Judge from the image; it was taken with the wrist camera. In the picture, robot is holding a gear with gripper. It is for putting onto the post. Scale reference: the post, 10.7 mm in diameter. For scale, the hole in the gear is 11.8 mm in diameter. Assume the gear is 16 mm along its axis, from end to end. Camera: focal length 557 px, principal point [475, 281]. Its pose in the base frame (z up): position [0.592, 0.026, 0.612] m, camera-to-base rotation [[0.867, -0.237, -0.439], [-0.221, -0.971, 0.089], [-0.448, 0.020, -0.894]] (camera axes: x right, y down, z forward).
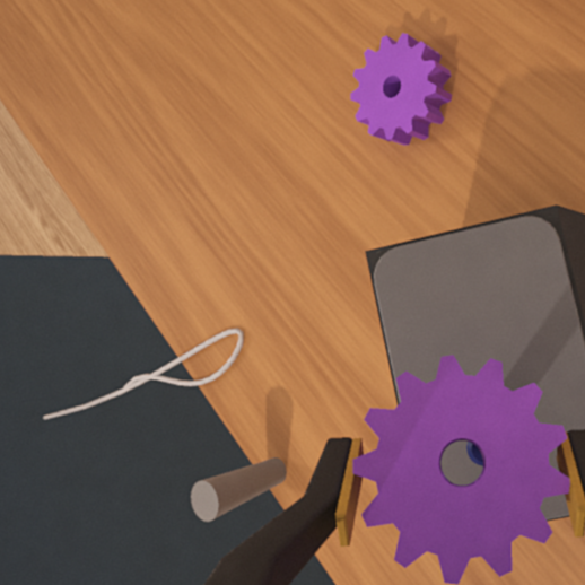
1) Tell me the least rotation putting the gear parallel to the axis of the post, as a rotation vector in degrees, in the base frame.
[12, -10, -5]
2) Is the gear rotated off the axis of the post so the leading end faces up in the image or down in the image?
down
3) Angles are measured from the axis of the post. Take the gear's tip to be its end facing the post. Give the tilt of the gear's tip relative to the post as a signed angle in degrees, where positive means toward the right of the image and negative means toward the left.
-7°
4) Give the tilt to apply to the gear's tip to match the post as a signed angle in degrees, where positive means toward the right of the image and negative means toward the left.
+7°
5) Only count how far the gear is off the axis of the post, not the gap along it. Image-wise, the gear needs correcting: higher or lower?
Higher
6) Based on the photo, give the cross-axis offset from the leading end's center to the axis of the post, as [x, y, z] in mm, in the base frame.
[5.4, 0.9, -2.2]
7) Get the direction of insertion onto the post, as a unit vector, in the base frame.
[-0.37, 0.00, -0.93]
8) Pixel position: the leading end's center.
[462, 462]
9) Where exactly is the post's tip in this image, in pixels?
[484, 449]
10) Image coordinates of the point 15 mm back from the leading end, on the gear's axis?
[462, 462]
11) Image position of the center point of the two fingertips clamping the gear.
[460, 448]
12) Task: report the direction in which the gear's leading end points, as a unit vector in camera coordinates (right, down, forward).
[-0.02, 0.32, 0.95]
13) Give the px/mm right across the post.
3.4
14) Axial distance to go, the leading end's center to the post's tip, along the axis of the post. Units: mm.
Unclear when looking along the axis: probably 0 to 18 mm. A side view would help.
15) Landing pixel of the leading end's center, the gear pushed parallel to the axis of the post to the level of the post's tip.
[465, 456]
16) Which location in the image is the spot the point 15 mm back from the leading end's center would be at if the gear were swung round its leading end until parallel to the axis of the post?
[455, 477]
